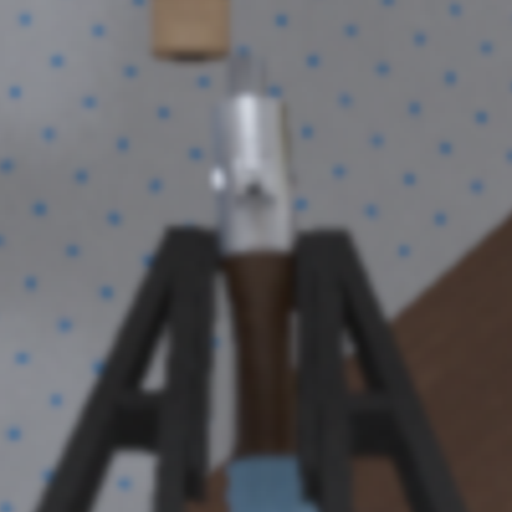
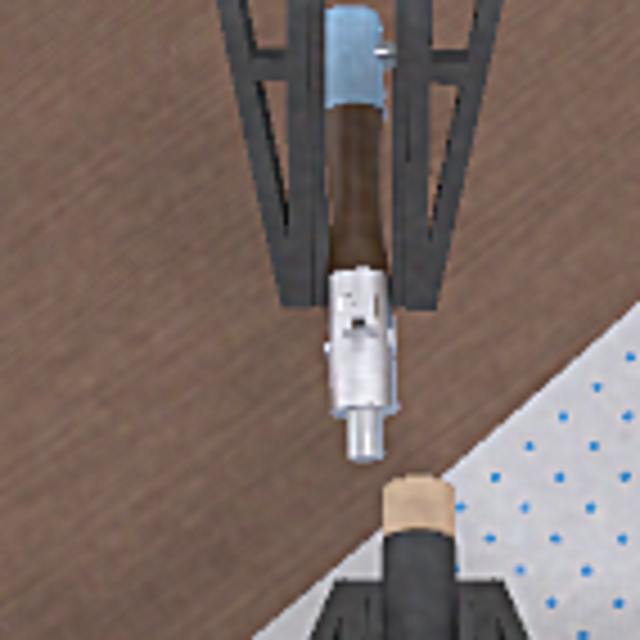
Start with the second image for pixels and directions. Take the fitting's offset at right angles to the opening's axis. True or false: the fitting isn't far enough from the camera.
True
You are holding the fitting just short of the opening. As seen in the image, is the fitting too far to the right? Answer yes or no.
No
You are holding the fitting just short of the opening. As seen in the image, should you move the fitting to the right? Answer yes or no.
Yes
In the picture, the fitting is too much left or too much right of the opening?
Too much left
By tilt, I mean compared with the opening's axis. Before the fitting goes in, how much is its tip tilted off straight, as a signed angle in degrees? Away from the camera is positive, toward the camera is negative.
+12°
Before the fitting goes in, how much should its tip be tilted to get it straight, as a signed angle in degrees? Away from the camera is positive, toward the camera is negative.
-12°
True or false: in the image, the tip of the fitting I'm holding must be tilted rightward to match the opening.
False
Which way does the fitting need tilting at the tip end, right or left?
Left
